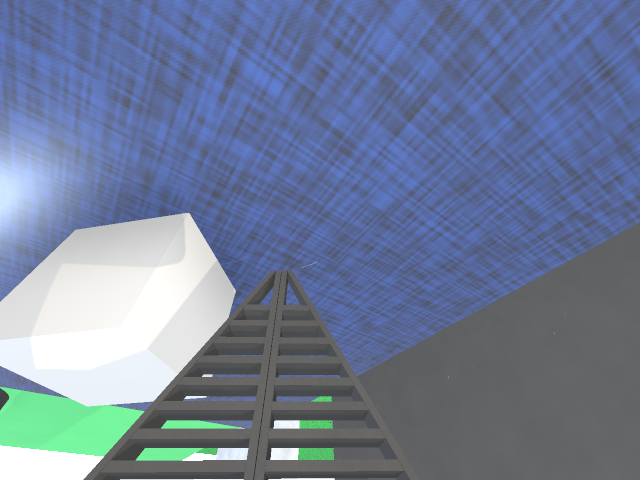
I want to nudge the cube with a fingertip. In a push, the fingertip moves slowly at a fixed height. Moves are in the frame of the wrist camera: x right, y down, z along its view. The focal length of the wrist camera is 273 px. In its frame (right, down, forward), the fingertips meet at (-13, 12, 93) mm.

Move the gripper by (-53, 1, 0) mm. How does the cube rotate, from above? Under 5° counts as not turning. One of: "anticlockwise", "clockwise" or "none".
anticlockwise

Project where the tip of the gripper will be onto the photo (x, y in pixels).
(125, 278)

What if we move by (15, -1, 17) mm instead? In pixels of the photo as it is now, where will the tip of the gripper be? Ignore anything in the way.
(325, 268)
